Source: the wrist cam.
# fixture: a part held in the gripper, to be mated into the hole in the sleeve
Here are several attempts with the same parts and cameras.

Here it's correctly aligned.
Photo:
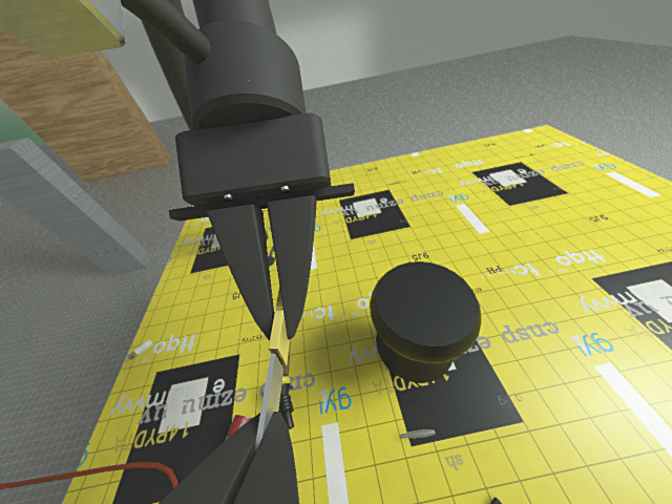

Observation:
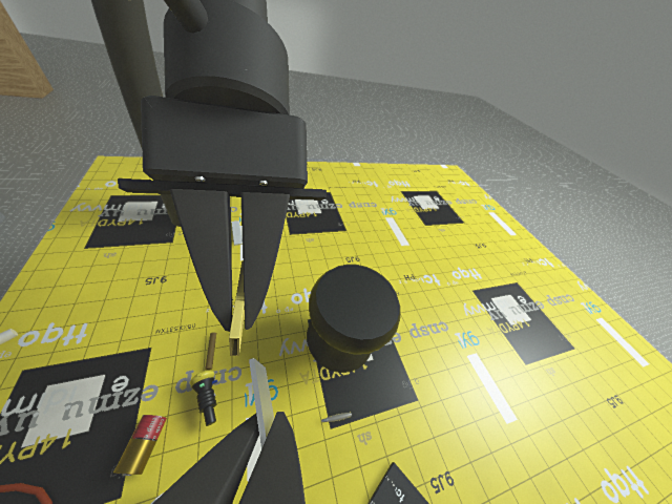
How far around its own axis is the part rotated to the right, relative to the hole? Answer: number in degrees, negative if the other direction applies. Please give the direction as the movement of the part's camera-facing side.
-18
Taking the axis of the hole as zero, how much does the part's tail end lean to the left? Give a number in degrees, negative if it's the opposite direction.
-14
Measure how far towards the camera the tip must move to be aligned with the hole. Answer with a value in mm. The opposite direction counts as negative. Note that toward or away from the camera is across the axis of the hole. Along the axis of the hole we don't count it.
-5
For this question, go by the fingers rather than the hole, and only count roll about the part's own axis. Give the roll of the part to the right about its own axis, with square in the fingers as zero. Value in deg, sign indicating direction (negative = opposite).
1
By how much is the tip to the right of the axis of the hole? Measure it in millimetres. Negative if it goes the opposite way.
14
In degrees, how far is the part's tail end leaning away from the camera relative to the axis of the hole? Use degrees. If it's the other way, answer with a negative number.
0
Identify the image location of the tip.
(257, 363)

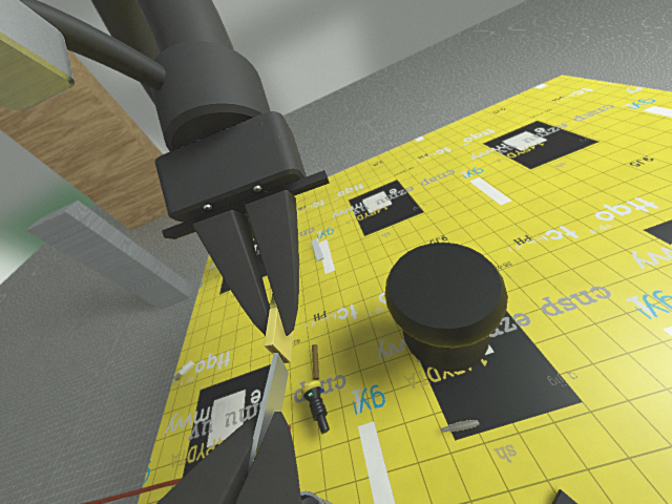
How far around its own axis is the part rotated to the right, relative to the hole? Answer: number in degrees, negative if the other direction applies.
7
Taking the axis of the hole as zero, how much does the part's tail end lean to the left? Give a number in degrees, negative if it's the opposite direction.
6
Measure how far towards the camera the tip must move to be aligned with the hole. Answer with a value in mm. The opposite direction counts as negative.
4
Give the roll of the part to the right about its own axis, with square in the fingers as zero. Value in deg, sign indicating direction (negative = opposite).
-4
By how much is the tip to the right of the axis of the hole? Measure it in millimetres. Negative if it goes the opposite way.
3
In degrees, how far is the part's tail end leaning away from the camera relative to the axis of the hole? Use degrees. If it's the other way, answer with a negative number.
-4
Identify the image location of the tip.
(281, 363)

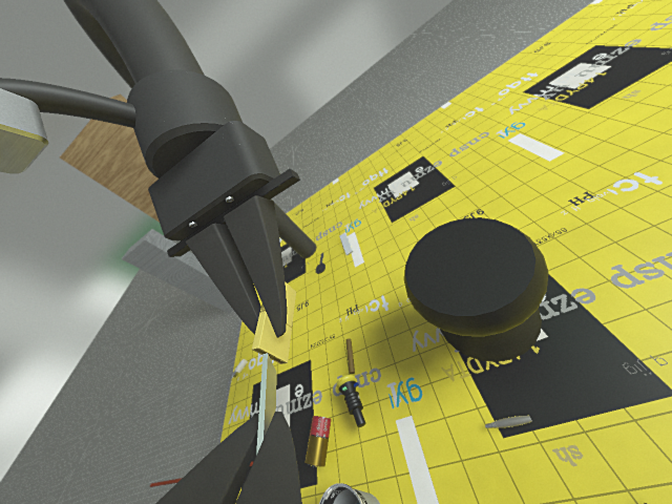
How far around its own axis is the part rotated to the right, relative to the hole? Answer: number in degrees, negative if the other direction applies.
25
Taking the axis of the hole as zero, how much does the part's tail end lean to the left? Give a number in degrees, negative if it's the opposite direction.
-7
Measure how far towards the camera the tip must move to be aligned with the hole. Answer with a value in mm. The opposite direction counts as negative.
-2
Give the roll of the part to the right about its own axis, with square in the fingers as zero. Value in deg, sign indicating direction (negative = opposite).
0
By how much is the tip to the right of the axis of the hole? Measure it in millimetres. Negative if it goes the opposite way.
0
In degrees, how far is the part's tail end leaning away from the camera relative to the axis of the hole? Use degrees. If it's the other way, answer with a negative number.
-7
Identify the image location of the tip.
(270, 363)
